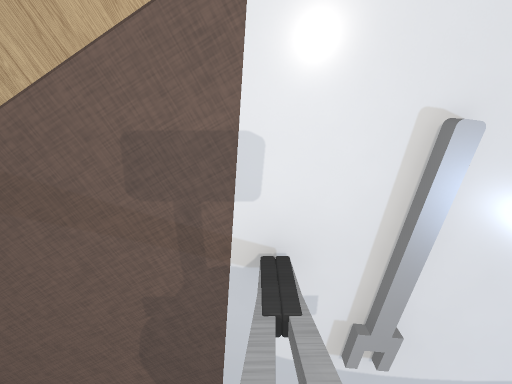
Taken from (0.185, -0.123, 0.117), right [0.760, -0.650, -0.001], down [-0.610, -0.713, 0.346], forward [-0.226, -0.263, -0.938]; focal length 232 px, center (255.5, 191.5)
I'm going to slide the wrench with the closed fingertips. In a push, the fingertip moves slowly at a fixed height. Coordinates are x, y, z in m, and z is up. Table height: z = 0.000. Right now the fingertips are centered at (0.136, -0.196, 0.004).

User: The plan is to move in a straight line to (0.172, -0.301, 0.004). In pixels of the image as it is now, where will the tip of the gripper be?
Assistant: (414, 335)

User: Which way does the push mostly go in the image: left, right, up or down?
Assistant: right

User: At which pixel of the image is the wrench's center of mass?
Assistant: (400, 277)

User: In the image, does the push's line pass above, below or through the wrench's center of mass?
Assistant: Below it

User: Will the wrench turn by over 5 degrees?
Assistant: Yes
